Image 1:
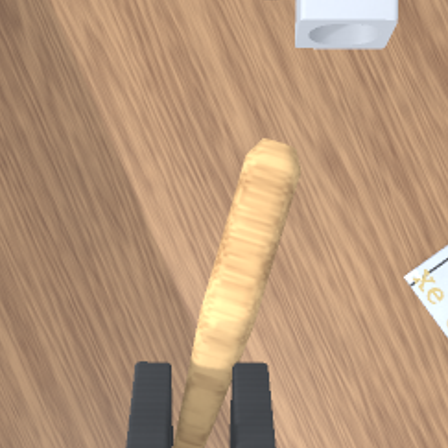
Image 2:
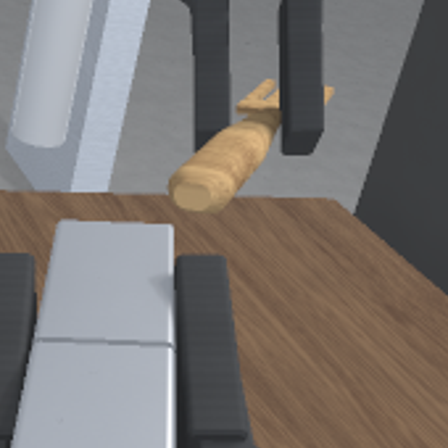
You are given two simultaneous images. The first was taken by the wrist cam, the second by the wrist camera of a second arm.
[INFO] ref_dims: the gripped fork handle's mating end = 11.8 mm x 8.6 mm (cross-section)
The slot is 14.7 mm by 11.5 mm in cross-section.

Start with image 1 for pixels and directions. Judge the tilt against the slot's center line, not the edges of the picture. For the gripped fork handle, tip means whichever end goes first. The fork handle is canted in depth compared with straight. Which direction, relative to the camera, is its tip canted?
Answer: Toward the camera
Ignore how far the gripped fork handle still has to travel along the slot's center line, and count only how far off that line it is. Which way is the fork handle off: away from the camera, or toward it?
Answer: toward
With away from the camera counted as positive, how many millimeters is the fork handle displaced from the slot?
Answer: -4 mm
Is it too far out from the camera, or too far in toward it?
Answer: Too far in toward the camera, 4 mm.
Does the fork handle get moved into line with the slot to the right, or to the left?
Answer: right
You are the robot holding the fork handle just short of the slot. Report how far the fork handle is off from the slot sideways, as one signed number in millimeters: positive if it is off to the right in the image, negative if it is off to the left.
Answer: -13 mm
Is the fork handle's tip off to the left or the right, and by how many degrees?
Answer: The right, 17°
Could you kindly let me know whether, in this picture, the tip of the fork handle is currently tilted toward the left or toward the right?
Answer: The tip is tilted toward the right.
